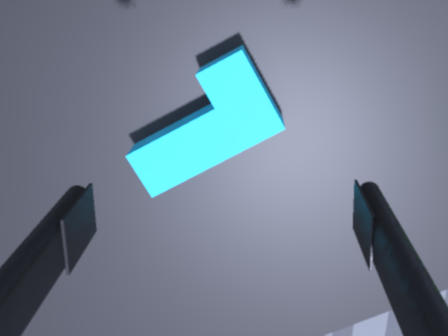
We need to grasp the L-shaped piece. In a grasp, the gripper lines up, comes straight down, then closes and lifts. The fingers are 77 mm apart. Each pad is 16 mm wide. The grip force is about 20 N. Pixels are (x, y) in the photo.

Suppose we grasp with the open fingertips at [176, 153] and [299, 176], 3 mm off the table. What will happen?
A finger hits the L-shaped piece on the way in.
